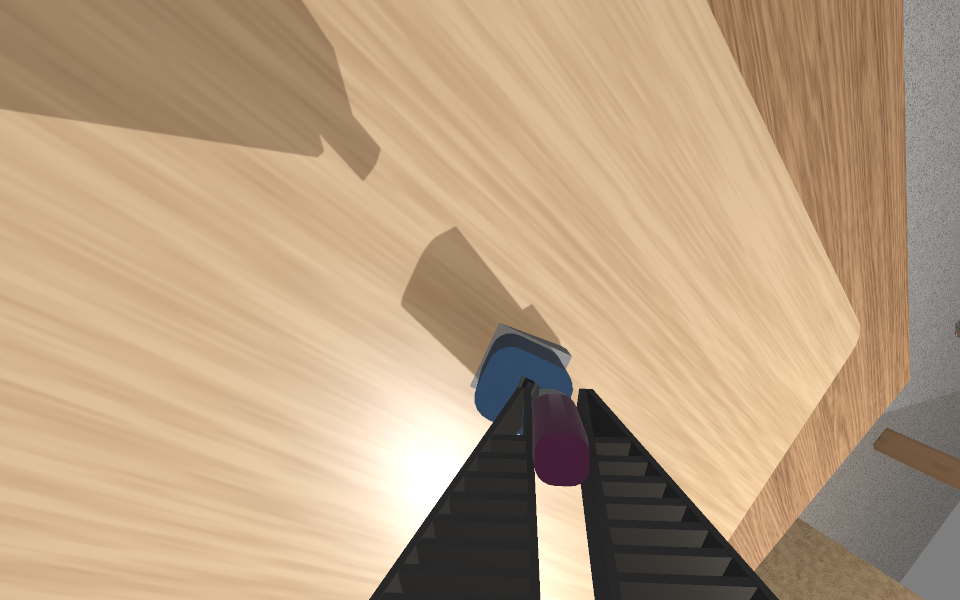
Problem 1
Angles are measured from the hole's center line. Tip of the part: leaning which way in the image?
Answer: Right
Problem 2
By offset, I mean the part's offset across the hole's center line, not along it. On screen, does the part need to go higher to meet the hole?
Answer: No
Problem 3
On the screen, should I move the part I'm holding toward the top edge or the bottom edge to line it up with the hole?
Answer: bottom
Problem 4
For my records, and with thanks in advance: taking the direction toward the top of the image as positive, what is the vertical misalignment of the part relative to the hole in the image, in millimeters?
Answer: +3.3 mm
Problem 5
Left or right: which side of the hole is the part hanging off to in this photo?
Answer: right
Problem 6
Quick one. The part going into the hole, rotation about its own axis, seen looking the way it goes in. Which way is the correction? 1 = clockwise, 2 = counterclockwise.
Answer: 1
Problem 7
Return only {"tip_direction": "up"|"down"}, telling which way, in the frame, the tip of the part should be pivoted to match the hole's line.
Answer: {"tip_direction": "up"}
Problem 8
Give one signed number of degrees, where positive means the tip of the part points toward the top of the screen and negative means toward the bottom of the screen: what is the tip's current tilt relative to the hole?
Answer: -2
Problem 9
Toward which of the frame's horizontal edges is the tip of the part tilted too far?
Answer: Toward the bottom edge
